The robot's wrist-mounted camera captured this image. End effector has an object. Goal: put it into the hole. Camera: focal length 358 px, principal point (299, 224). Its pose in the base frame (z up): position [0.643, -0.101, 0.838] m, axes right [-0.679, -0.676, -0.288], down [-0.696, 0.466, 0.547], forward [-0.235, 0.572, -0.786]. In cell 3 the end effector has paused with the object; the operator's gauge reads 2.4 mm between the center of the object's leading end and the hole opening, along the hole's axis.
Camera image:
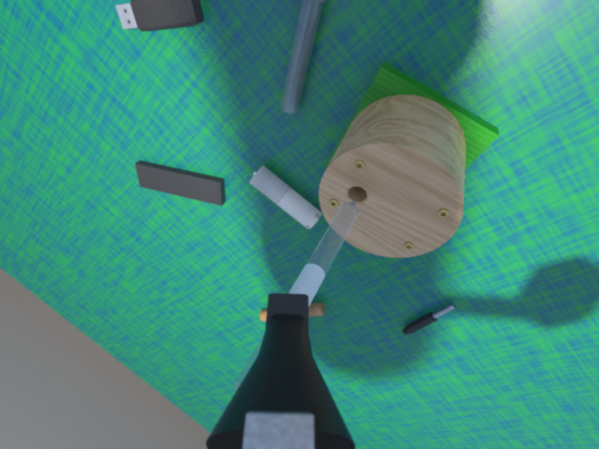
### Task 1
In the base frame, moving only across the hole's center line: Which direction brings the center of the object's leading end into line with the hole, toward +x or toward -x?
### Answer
+x

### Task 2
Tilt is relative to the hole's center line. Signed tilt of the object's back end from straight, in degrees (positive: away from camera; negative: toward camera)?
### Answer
-3.4°

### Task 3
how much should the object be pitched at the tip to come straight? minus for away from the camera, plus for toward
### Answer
+3.4°

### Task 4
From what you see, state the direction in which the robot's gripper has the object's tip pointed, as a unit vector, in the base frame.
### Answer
[-0.05, -0.13, -0.99]

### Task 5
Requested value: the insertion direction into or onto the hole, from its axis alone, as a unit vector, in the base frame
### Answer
[0.05, -0.13, -0.99]

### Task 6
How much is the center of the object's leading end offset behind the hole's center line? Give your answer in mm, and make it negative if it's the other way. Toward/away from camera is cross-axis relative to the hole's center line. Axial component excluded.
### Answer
3

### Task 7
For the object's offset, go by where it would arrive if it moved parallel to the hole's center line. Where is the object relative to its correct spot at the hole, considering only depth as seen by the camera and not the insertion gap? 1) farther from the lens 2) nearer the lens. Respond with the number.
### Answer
1

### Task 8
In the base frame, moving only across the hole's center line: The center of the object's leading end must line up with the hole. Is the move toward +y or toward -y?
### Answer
-y

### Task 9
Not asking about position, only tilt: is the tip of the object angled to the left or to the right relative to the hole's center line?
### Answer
right
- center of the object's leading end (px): (353, 203)
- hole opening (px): (356, 195)
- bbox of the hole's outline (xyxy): [347, 187, 366, 203]
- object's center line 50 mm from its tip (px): (312, 274)
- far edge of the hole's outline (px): (354, 202)
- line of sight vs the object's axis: 36.5°
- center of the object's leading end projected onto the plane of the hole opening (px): (355, 199)
